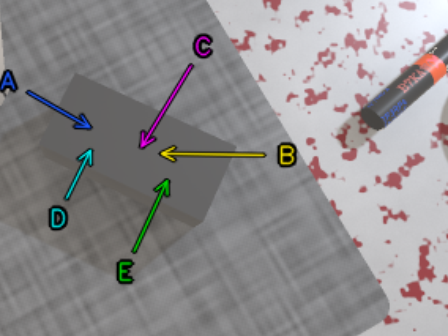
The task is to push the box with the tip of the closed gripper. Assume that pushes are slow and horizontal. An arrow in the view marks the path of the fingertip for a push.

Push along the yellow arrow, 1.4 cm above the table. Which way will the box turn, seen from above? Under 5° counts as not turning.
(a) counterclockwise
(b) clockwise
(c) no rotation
c

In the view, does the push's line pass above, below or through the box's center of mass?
Through it

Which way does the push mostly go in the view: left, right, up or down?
left

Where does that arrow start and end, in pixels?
From (263, 155) to (161, 153)
